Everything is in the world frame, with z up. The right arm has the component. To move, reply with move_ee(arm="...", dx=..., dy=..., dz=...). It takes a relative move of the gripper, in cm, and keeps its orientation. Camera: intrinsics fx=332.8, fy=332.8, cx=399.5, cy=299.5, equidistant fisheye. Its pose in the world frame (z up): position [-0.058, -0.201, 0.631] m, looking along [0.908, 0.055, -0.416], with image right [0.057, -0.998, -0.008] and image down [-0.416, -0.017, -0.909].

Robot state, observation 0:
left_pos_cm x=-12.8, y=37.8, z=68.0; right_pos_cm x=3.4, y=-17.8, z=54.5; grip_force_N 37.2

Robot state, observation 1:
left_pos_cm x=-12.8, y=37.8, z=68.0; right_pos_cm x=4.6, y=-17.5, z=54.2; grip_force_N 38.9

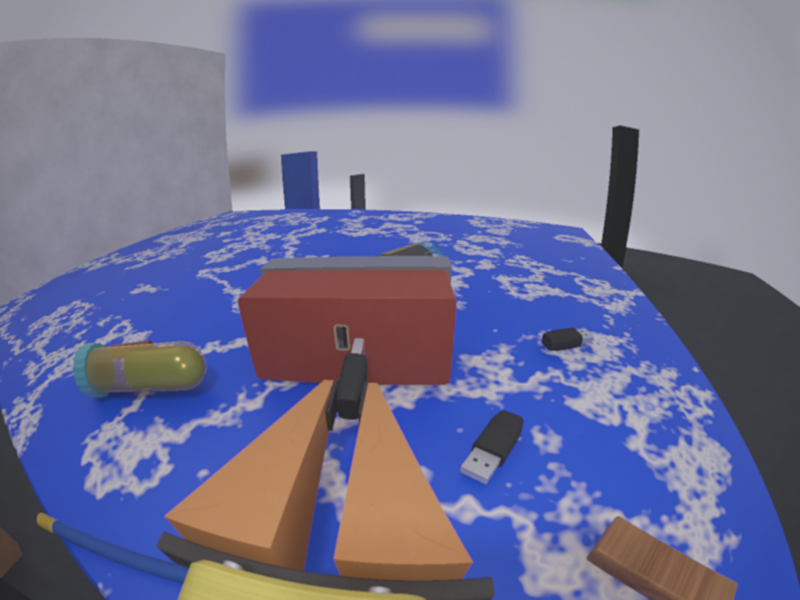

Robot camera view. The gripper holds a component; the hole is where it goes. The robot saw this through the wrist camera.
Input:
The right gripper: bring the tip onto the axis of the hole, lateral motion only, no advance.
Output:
move_ee(arm="right", dx=0.0, dy=1.0, dz=0.1)
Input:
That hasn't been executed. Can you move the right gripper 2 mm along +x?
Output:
move_ee(arm="right", dx=0.2, dy=0.0, dz=0.0)
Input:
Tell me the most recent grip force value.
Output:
38.9 N
